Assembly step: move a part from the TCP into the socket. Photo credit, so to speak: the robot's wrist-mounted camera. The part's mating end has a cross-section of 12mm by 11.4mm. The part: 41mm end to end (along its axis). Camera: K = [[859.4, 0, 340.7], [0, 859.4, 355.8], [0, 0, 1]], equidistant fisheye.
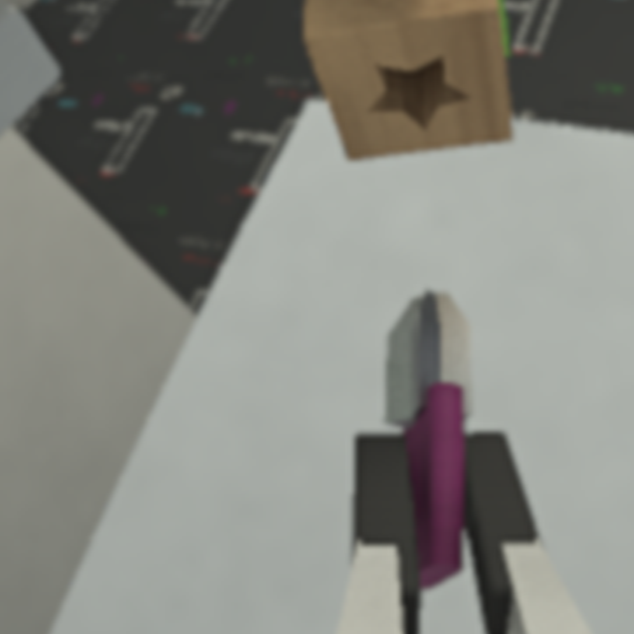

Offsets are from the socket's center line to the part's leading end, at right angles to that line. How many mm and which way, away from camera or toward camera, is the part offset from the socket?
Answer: 26 mm away from the camera.

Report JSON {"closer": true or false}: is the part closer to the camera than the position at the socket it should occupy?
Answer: {"closer": false}

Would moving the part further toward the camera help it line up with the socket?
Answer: Yes

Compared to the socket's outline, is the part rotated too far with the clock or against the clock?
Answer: with

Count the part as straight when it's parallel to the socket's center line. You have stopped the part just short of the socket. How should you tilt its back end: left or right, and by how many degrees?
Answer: Right, 2°
